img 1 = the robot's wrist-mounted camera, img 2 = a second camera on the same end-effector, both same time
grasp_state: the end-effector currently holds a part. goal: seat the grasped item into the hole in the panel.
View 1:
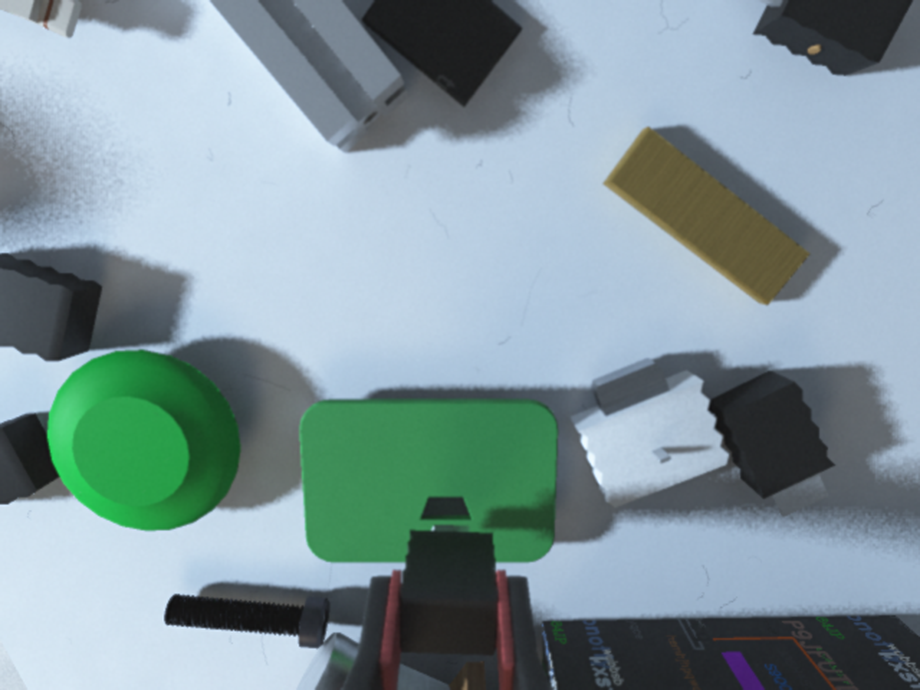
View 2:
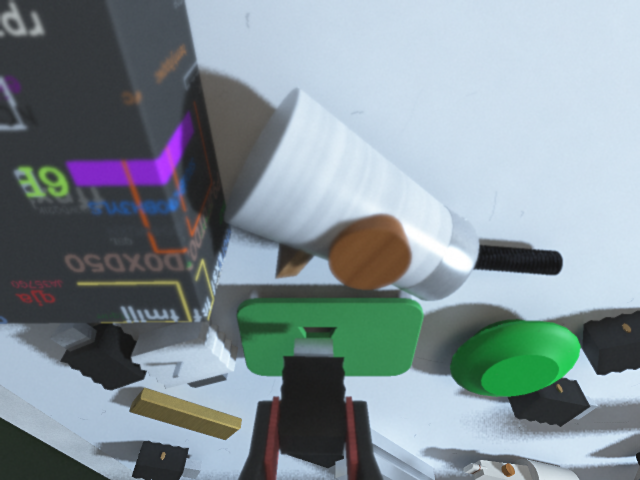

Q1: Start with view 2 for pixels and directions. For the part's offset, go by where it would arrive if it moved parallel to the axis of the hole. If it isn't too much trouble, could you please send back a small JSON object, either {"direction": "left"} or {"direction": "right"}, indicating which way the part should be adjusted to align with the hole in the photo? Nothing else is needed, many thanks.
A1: {"direction": "right"}
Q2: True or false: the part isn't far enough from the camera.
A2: True
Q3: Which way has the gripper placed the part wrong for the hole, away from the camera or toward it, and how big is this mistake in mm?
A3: Toward the camera, 3 mm.
